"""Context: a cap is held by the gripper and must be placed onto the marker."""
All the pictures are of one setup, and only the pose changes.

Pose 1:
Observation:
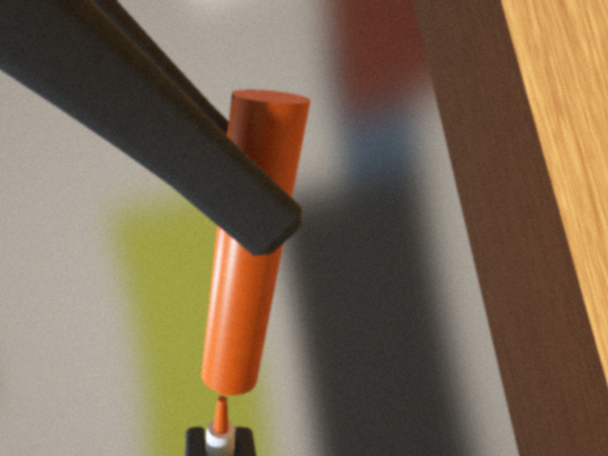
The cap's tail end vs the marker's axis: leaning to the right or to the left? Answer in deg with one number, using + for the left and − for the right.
-4
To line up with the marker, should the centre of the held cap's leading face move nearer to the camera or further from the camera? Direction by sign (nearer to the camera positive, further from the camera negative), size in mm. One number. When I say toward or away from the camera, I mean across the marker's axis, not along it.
-1
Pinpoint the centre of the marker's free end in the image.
[222, 398]
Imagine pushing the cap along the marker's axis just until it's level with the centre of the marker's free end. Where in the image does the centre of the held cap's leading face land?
[227, 401]

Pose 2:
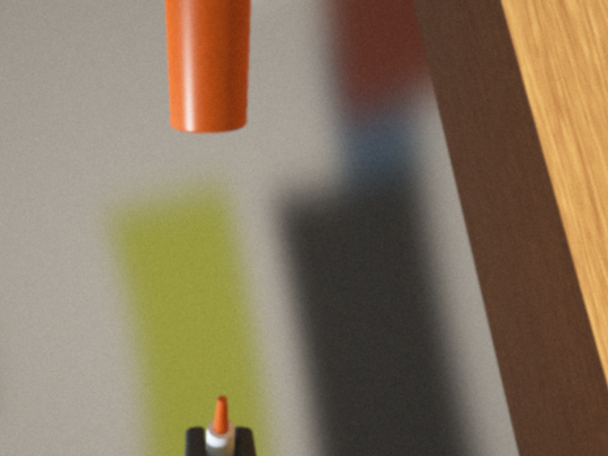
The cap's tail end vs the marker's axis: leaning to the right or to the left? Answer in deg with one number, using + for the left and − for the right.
1
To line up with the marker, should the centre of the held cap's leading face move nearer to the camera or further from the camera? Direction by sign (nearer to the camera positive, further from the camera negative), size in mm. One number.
0
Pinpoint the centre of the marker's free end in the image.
[222, 398]
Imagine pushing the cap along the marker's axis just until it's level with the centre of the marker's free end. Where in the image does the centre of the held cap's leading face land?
[203, 399]

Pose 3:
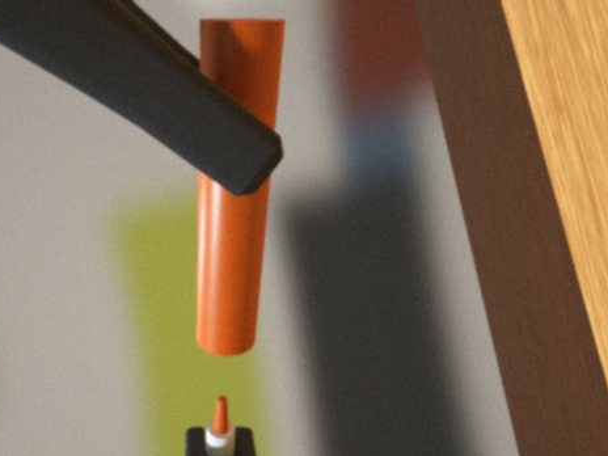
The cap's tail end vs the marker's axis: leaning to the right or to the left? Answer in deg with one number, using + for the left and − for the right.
0
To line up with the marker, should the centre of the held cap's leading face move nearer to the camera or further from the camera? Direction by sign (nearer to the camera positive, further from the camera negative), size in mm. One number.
0
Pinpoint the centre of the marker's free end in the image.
[222, 398]
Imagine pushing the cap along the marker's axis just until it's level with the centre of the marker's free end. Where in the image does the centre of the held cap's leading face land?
[222, 400]

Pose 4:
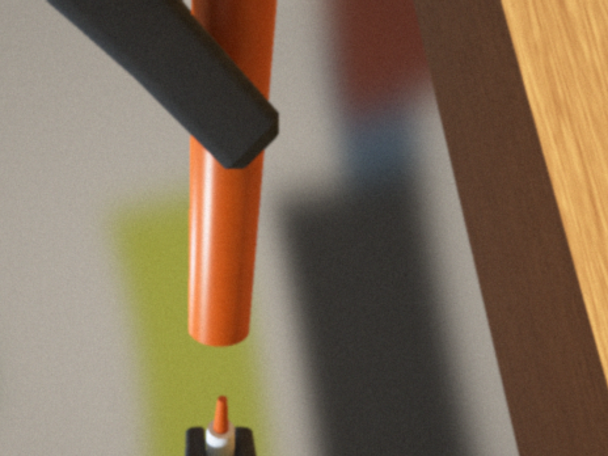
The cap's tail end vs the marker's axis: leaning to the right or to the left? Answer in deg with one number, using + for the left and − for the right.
0
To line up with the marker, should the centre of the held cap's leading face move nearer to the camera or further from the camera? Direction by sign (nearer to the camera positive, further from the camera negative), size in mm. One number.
-2
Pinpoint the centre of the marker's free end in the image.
[222, 398]
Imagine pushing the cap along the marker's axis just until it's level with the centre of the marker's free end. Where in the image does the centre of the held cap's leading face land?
[215, 406]

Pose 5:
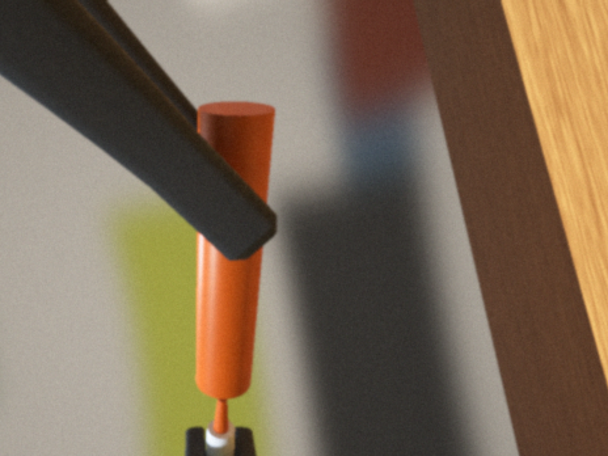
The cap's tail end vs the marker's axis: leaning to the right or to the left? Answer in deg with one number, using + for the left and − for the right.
0
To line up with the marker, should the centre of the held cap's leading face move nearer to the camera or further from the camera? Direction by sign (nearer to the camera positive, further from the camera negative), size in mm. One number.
0
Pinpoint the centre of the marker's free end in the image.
[222, 398]
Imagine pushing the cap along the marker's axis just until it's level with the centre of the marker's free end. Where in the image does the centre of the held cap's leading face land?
[222, 398]

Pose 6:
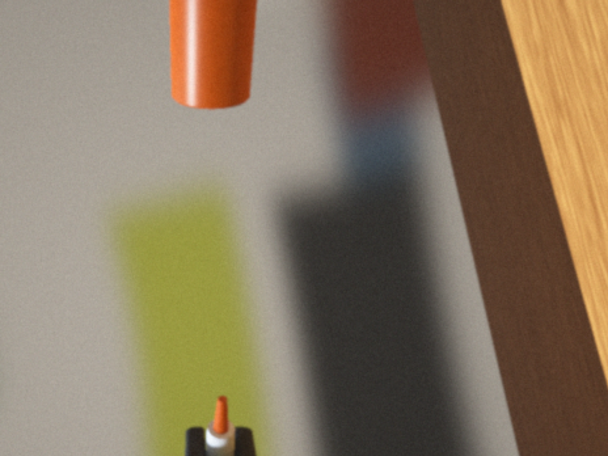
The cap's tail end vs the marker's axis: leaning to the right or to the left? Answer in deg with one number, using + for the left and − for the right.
-1
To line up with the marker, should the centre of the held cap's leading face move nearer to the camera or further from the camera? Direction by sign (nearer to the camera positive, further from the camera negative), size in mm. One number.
0
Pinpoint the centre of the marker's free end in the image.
[222, 398]
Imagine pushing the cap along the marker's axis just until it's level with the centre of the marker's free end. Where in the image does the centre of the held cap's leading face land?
[204, 399]

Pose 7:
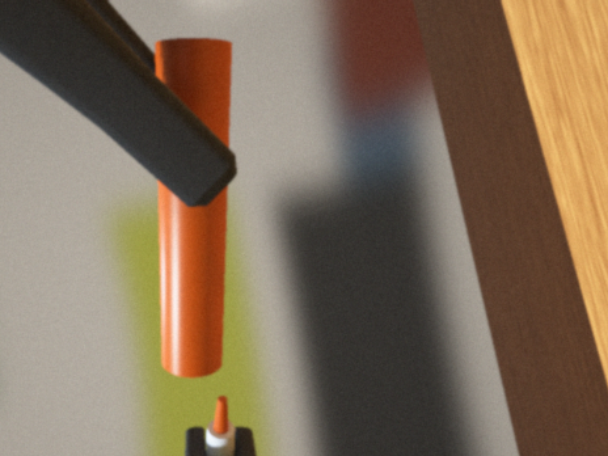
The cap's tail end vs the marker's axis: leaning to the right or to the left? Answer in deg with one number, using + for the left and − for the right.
0
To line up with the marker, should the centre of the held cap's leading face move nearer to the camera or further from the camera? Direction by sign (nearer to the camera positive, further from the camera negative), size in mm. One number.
-5
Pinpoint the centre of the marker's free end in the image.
[222, 398]
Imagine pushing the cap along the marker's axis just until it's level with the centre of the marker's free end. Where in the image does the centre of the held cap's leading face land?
[192, 416]

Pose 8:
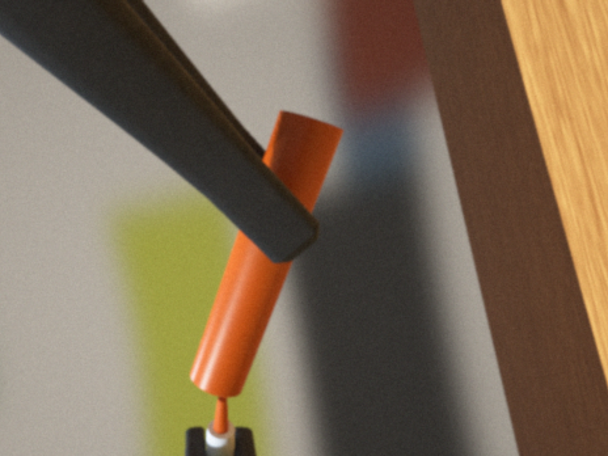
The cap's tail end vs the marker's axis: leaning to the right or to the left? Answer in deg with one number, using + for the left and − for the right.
-16
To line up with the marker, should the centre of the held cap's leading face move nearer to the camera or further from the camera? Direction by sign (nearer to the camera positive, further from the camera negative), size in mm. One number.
0
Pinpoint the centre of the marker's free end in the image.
[222, 398]
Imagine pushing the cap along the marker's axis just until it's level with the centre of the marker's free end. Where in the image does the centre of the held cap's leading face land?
[215, 398]
